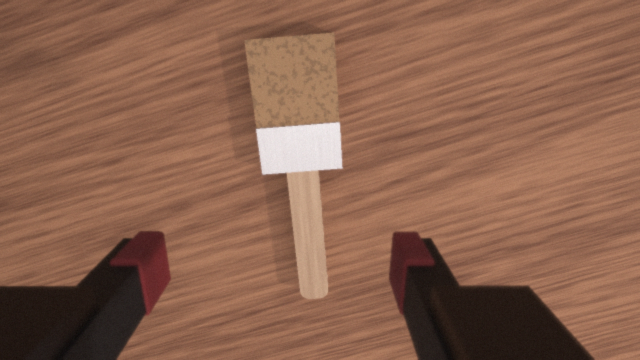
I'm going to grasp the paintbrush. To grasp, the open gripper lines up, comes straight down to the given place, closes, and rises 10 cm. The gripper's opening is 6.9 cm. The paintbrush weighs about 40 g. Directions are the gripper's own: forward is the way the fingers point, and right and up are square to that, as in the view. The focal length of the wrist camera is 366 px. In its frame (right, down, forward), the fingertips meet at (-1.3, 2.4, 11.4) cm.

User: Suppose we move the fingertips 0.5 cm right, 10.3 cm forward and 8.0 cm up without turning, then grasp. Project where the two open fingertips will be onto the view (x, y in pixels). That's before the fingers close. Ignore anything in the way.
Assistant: (233, 5) and (371, 7)

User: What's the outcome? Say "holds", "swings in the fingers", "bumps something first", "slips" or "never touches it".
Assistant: never touches it
